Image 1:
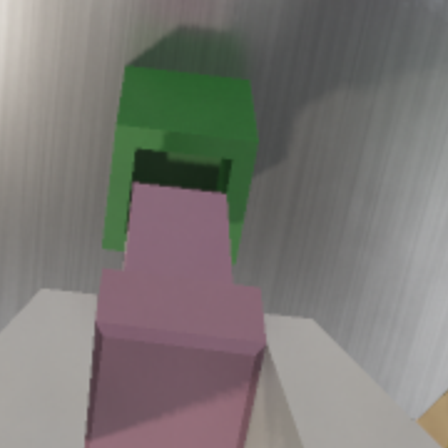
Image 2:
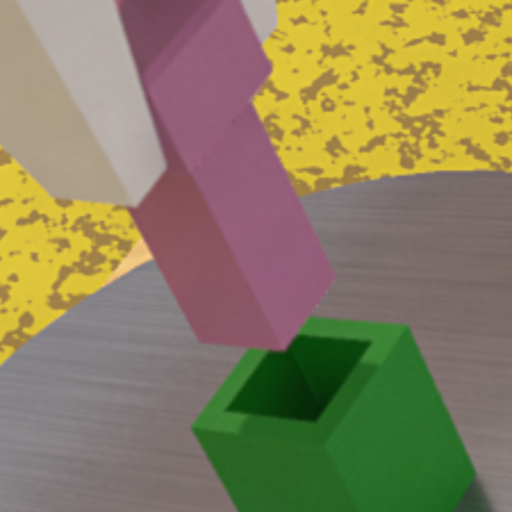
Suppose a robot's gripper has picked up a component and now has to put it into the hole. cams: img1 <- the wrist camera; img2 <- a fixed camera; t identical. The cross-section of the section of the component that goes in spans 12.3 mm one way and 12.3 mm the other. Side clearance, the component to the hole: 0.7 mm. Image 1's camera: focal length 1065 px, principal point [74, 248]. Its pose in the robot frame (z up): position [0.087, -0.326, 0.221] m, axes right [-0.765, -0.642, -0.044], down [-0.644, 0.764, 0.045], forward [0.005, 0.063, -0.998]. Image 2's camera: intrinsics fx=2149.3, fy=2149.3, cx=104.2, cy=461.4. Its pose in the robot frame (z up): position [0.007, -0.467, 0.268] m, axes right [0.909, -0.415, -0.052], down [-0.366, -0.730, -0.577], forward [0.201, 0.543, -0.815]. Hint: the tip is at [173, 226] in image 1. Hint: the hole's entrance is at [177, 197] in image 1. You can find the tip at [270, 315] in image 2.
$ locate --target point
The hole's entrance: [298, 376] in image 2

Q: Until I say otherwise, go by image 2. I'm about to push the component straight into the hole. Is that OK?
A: Yes. It's lined up and straight, so push it straight in.
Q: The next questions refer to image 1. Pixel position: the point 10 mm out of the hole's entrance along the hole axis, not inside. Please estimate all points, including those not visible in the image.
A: [176, 229]
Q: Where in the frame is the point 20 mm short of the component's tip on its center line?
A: [171, 304]
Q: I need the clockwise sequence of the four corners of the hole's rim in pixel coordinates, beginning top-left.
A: [135, 147], [232, 159], [217, 244], [124, 233]
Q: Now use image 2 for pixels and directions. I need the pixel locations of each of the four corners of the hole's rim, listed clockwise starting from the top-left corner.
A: [281, 332], [373, 340], [316, 422], [223, 411]
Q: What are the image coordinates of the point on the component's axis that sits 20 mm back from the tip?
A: [201, 180]
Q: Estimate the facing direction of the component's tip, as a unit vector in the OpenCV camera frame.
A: [0.42, 0.70, 0.57]
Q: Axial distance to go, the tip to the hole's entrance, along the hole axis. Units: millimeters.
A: 9.3 mm
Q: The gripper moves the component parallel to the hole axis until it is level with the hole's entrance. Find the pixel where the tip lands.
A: [300, 374]
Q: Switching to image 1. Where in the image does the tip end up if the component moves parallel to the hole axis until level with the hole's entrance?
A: [174, 196]
